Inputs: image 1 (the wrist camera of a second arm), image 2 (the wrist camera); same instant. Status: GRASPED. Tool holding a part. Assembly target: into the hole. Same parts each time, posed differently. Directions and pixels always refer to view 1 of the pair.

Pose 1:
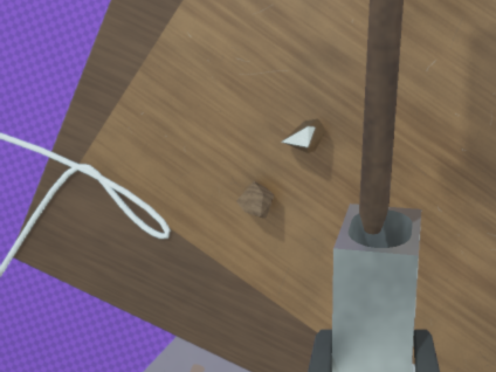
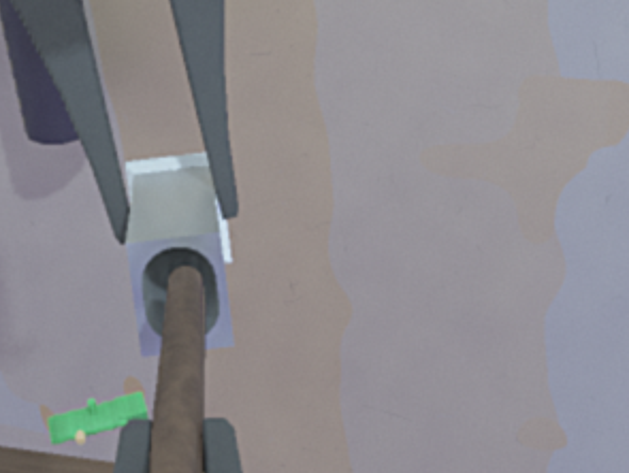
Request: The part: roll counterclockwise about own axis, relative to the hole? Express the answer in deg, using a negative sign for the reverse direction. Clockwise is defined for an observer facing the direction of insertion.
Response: 0

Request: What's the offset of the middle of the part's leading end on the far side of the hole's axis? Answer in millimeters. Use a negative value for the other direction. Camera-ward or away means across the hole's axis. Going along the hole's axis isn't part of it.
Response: -1.4

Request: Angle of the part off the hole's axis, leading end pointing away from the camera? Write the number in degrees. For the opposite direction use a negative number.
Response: 4

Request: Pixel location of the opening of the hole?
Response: (380, 227)

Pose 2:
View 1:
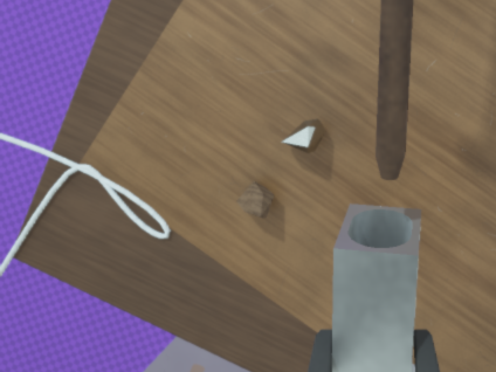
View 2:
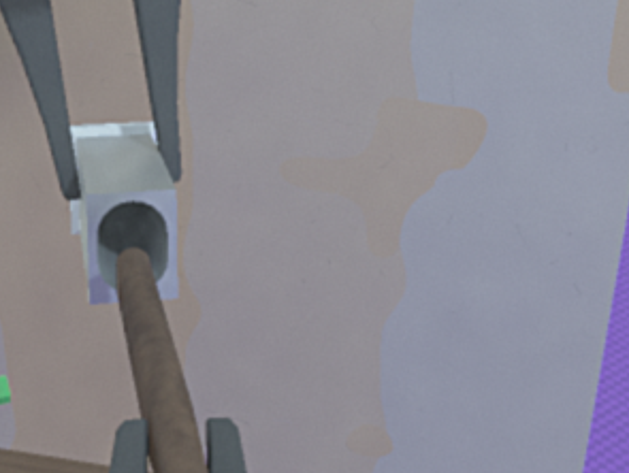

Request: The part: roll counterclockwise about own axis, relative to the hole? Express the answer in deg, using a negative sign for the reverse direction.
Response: 0

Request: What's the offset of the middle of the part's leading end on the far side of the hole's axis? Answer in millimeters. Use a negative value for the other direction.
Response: -1.0

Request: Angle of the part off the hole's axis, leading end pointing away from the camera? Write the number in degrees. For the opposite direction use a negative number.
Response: 0

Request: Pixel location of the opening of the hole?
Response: (380, 227)

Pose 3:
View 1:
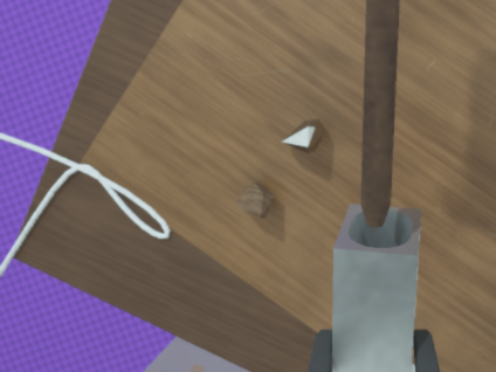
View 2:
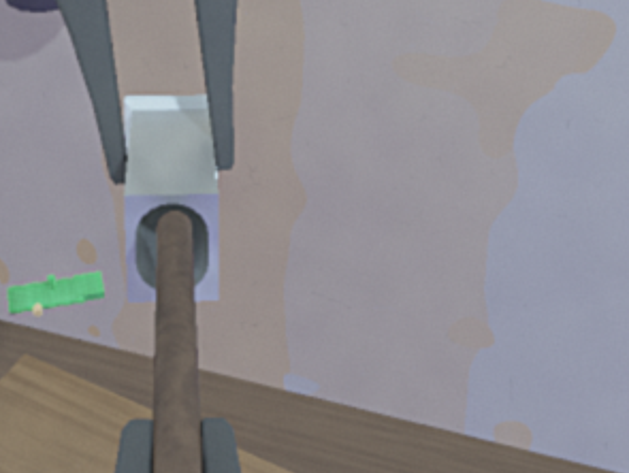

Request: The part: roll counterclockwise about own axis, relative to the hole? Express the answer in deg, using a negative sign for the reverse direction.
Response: 3

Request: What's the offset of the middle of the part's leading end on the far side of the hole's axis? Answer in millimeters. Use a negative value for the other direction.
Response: -5.8

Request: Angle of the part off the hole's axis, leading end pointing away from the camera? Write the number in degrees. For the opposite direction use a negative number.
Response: 0

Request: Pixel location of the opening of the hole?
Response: (380, 227)

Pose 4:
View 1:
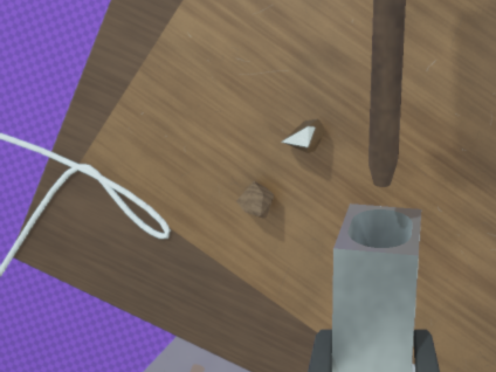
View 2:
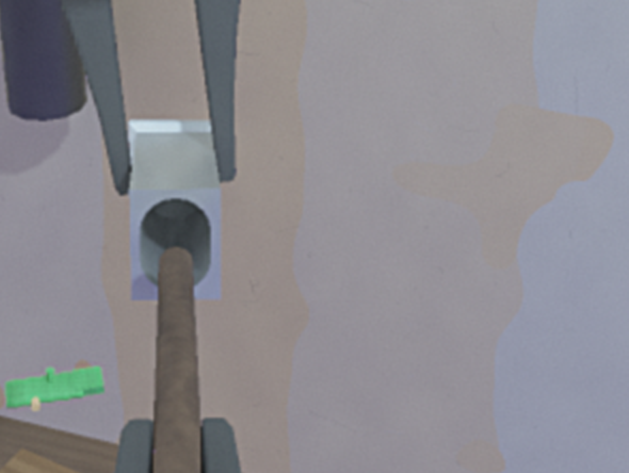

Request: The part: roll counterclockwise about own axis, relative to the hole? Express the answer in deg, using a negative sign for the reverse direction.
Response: 0

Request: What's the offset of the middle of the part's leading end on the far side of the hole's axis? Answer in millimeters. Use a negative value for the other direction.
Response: 0.0

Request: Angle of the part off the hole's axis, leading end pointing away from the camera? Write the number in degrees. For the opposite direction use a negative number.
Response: 0

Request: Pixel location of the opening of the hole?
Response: (380, 227)

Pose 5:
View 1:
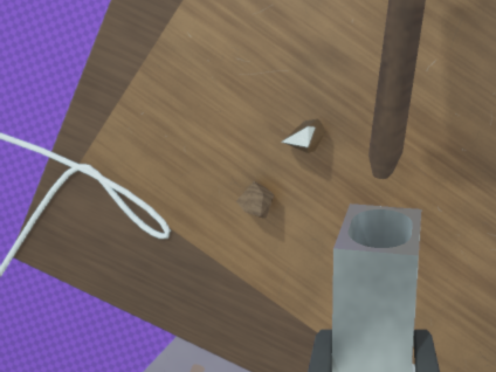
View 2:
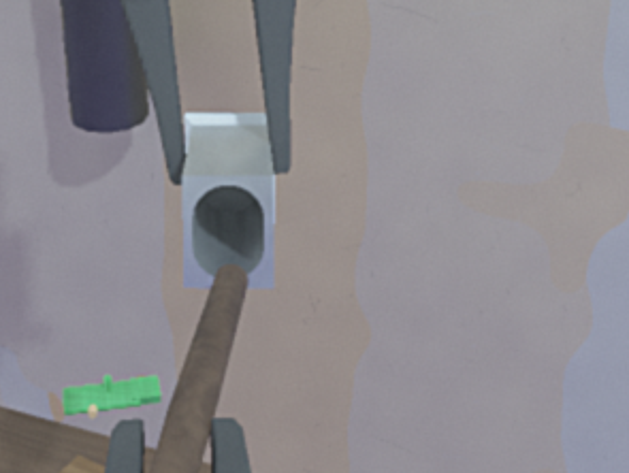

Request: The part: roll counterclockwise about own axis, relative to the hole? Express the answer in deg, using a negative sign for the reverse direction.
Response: -15

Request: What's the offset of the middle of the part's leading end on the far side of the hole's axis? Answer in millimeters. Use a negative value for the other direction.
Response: 5.2

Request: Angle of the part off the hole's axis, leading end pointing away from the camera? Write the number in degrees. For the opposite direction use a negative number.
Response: 2

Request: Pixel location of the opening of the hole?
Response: (380, 227)

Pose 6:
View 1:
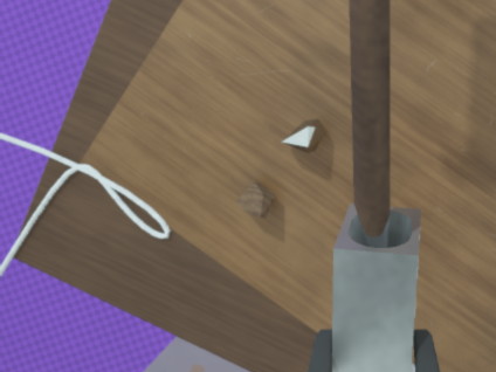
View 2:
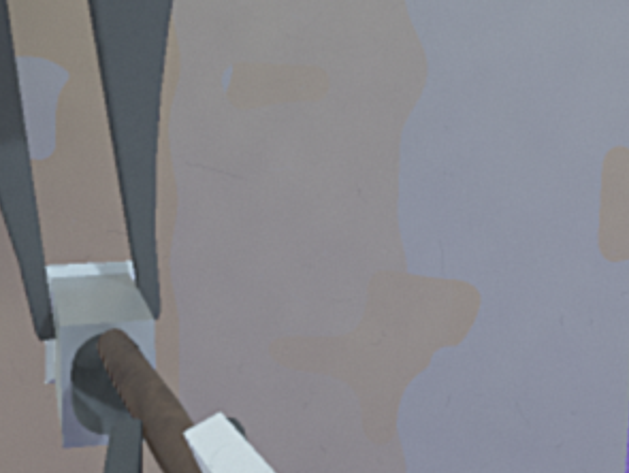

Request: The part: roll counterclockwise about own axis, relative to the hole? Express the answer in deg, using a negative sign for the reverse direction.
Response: 24

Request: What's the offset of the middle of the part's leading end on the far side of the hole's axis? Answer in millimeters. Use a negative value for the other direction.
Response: -5.0

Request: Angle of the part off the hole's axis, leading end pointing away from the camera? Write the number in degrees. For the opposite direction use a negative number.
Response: 4

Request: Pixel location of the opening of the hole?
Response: (380, 227)
